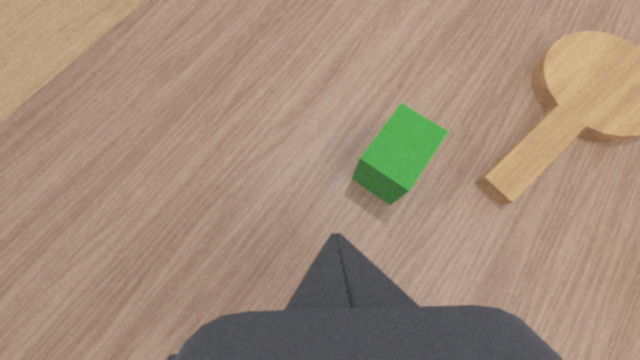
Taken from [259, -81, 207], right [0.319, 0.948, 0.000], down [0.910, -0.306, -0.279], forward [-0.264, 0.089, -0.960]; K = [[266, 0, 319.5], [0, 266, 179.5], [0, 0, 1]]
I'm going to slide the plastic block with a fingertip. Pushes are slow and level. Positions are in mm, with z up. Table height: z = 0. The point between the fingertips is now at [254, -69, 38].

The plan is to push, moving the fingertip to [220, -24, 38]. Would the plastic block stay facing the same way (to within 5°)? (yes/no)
yes

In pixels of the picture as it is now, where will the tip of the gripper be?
[382, 170]

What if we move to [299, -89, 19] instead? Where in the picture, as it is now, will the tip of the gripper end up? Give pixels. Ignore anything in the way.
[329, 323]

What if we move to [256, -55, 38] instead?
[359, 239]
